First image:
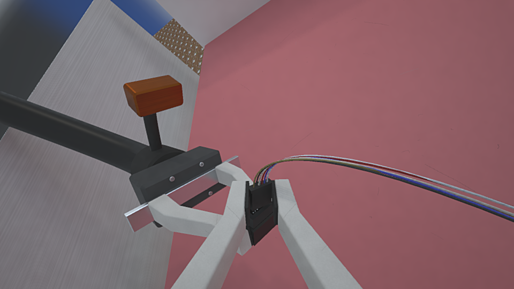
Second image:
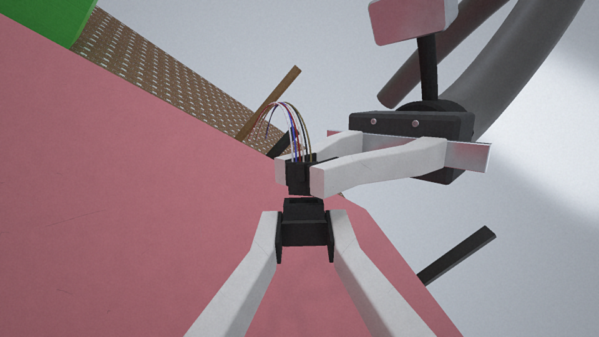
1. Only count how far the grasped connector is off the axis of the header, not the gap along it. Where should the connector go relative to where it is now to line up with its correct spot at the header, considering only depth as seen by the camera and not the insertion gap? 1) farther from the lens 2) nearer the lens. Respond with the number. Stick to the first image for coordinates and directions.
1
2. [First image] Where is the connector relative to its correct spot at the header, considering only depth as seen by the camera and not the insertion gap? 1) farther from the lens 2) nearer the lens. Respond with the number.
2
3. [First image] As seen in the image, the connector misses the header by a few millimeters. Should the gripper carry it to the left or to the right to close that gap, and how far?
To the left, 1.6 mm
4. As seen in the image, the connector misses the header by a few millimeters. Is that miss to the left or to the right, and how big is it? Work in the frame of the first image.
To the right, 1.6 mm
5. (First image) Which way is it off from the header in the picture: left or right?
Right
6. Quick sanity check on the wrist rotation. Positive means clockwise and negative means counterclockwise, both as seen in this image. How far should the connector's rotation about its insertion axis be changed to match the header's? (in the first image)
-15°
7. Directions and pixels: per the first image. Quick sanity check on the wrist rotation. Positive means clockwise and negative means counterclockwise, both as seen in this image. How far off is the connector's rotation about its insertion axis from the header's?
15°
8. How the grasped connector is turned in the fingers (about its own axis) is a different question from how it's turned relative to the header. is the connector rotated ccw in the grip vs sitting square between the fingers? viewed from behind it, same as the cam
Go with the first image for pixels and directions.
yes
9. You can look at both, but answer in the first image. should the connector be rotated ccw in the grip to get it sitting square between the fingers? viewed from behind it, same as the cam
no
